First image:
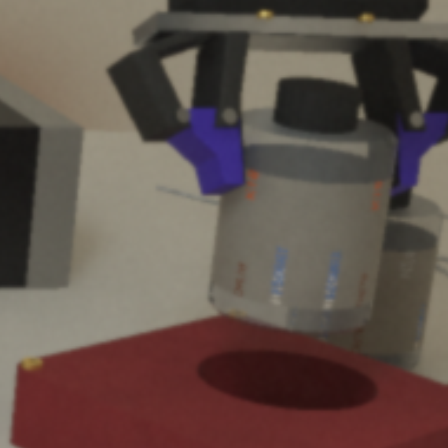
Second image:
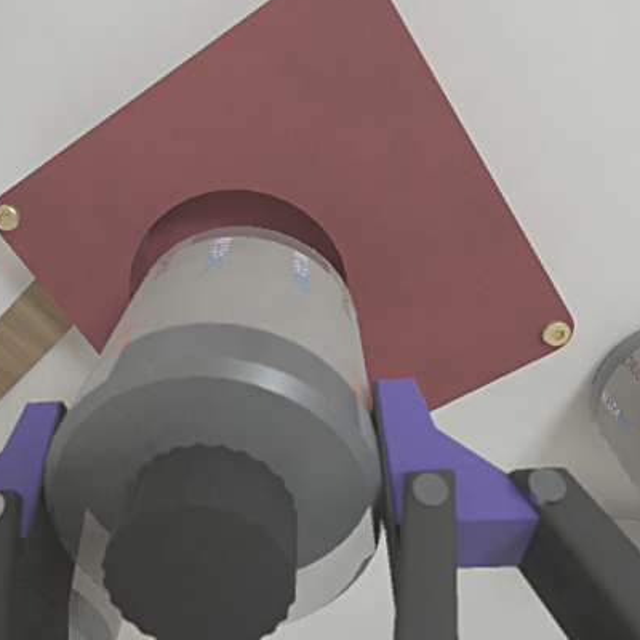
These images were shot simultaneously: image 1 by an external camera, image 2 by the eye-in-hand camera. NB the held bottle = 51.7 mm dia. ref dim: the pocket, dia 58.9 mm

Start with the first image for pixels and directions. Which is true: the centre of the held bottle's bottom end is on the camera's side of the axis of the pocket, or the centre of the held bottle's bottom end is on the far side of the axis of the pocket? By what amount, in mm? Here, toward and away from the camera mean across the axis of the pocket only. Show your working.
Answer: The first image: leading end at (288, 312), pocket at (287, 379)
The second image: leading end at (244, 328), pocket at (237, 296)
Let g be the gap along the axis, d the offset away from the first image's camera, and s the offset to the right in the first image
s ≈ -2.8 mm
In the first image it looks 21.1 mm out along the axis: 0.95 g + 0.31 d = 21.1
In the second image it looks 7.1 mm out along the axis: 0.43 g + 0.9 d - 0.12 s = 7.1
Solving: g = 23.4 mm, d = -3.7 mm
=> 3.7 mm to the camera's side
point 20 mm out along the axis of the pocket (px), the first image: (295, 319)
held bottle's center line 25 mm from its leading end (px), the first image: (298, 235)
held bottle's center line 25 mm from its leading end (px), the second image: (233, 387)
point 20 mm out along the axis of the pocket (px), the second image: (229, 330)
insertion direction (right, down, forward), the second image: [0.08, -0.36, 0.93]
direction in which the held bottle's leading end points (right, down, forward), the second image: [0.08, -0.36, 0.93]
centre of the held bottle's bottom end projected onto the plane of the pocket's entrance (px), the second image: (252, 288)
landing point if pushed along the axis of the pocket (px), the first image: (278, 381)

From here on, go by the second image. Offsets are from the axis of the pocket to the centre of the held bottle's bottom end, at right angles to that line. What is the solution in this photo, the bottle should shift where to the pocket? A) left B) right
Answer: A

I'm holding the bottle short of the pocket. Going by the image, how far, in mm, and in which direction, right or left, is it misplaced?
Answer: 3.3 mm, right
